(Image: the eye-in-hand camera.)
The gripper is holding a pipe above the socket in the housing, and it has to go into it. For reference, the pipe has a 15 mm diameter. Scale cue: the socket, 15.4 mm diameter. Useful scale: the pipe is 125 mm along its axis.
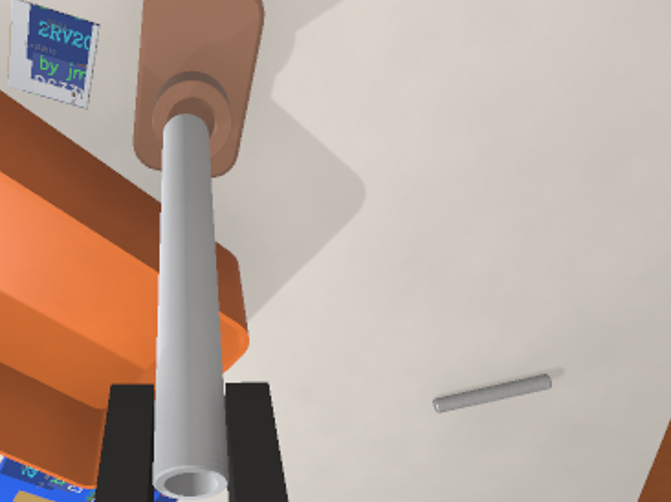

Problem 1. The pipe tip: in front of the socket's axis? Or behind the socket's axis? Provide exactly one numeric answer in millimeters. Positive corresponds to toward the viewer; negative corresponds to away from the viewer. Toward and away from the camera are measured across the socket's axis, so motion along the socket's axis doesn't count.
-0.6
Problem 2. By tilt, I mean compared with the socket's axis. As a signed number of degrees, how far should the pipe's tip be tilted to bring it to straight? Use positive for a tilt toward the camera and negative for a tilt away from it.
-11.9°
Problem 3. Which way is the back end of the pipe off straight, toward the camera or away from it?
Away from the camera, by 11.9°.
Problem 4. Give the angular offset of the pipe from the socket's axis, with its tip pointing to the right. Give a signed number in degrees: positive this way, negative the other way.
0.0
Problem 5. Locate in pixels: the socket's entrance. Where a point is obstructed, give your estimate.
(192, 124)
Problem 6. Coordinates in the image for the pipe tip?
(185, 135)
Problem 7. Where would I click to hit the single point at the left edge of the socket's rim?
(169, 124)
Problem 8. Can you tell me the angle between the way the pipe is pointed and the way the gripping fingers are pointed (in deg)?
11.9
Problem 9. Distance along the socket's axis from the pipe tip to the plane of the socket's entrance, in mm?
9.5 mm
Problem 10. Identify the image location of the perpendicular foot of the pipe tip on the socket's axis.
(192, 133)
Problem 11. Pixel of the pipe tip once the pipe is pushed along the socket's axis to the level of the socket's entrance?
(185, 126)
